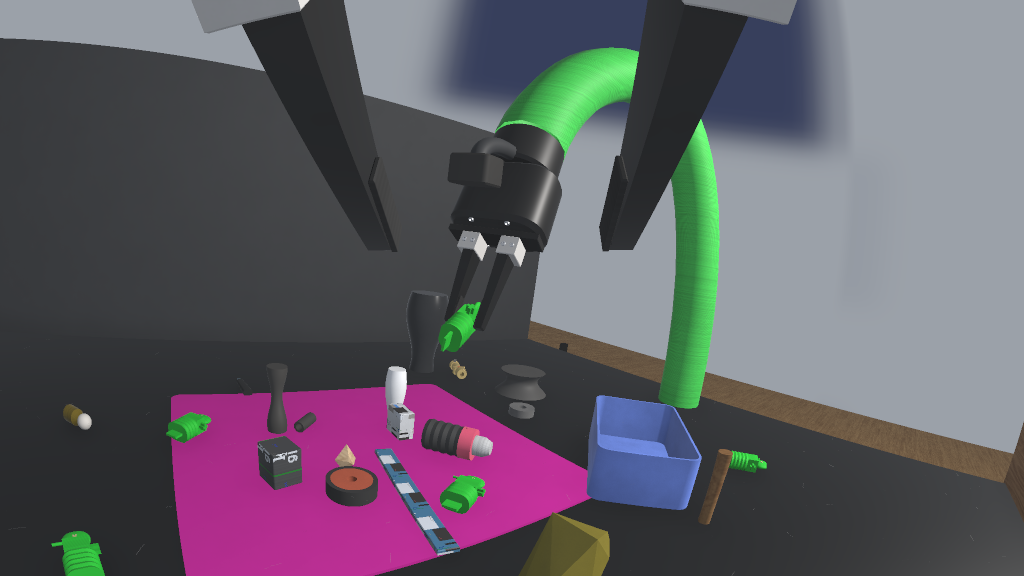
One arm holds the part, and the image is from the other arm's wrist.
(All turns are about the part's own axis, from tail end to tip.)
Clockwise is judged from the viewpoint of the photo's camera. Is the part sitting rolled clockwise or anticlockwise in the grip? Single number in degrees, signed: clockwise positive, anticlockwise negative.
20
